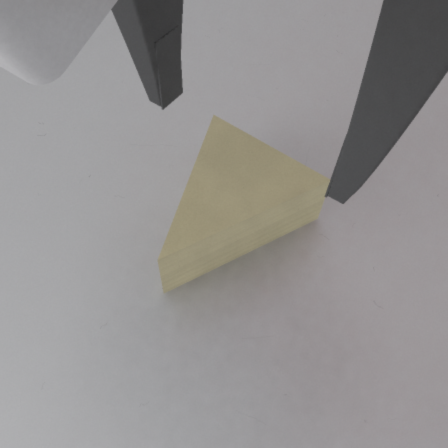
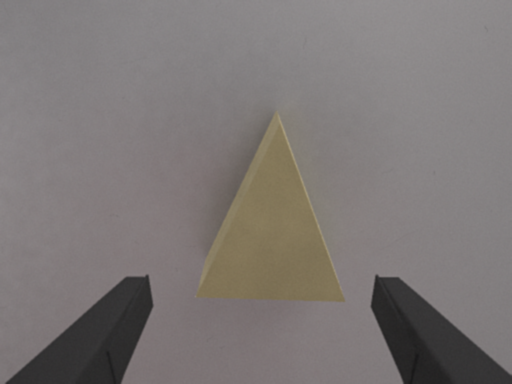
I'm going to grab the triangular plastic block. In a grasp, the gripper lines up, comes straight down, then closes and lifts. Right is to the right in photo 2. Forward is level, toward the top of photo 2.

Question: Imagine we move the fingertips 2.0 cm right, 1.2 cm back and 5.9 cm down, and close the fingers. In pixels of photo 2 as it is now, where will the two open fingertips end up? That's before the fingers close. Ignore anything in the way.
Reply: (227, 235) and (373, 235)

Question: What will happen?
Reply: A finger hits the triangular plastic block on the way in.

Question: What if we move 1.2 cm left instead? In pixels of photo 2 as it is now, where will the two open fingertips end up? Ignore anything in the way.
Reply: (116, 290) and (337, 290)

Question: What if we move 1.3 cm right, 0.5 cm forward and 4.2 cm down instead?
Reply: (206, 220) and (374, 220)
